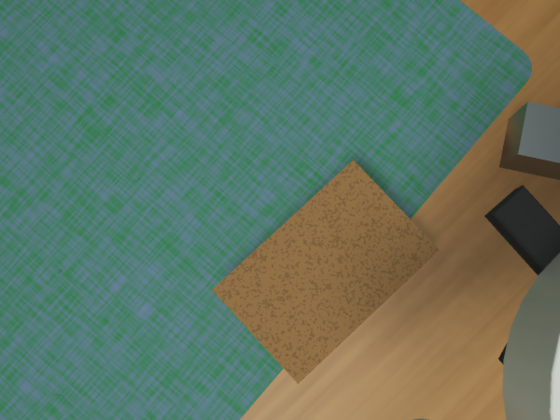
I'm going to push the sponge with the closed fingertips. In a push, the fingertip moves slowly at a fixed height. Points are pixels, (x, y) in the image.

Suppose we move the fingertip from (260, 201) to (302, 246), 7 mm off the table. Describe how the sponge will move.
It slides along with almost no turn.
